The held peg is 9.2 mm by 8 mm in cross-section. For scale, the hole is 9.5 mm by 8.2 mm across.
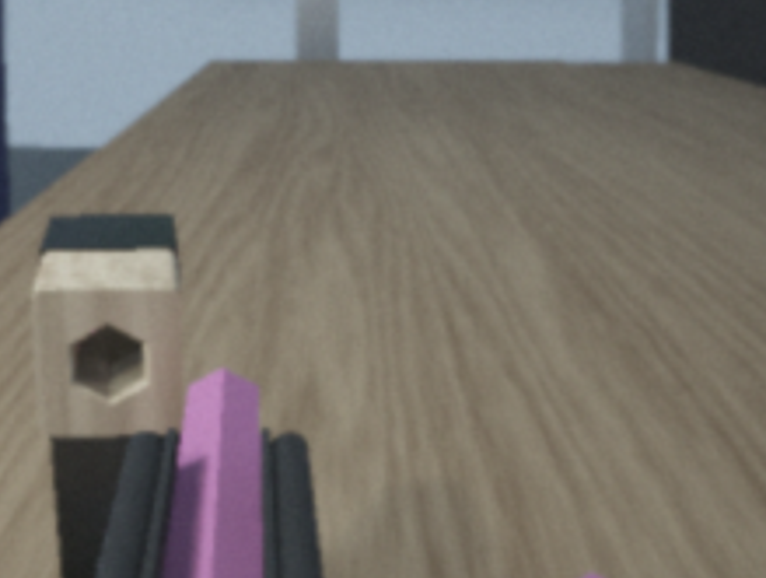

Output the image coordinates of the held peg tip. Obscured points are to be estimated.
(223, 403)
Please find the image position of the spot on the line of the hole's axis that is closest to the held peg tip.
(108, 366)
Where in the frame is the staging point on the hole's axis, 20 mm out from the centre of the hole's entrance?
(104, 444)
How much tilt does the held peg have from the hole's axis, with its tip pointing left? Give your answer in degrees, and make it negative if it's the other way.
-6
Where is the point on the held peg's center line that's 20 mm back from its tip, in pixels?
(218, 490)
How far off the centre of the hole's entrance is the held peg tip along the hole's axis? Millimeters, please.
0.6 mm
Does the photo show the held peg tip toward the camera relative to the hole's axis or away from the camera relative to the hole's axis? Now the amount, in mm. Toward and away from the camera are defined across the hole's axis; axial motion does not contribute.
away, 5.9 mm
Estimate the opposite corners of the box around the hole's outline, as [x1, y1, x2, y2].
[71, 328, 145, 399]
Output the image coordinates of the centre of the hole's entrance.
(108, 364)
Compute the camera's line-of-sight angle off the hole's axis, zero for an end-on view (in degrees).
23°
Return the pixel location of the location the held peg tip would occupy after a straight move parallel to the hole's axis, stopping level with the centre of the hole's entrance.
(223, 401)
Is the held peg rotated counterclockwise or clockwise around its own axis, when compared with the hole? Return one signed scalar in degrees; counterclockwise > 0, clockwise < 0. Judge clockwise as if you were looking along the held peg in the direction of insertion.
0
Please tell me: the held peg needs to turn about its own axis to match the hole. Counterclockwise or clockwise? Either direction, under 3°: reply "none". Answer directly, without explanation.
none
